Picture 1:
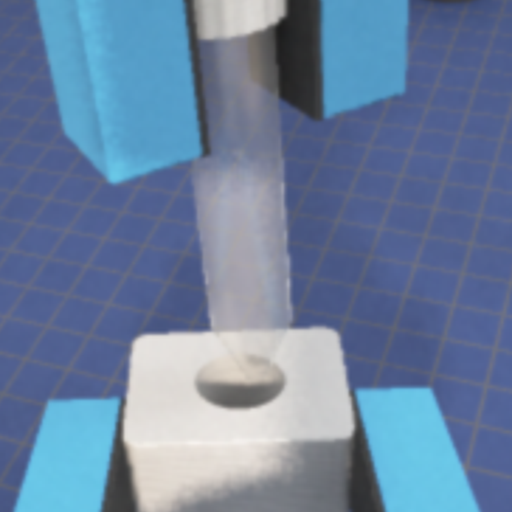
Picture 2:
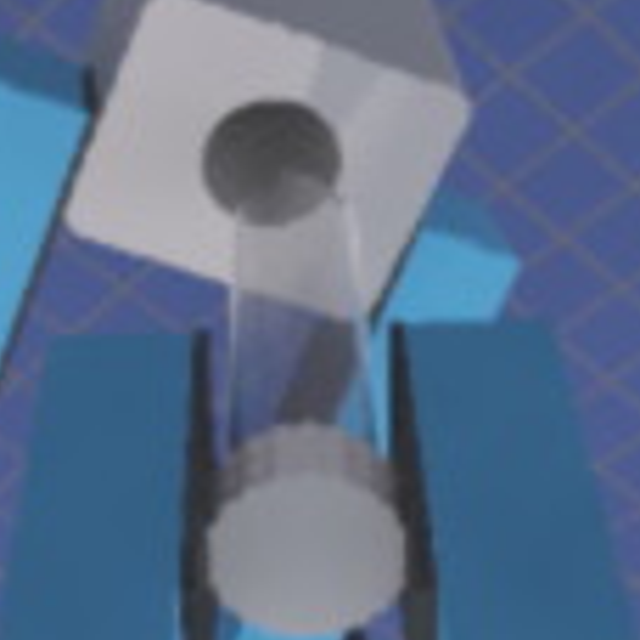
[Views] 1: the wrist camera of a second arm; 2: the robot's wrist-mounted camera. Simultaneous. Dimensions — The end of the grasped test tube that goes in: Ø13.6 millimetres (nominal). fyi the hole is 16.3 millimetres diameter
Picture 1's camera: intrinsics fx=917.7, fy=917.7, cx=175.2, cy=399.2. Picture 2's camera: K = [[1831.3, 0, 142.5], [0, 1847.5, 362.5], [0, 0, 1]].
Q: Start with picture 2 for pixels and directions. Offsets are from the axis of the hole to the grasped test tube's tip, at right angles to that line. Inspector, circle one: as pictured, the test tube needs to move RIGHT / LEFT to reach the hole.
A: Left

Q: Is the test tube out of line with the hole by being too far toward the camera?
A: No

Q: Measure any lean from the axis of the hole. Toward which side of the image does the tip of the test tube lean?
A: Right

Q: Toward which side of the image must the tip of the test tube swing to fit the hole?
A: Left
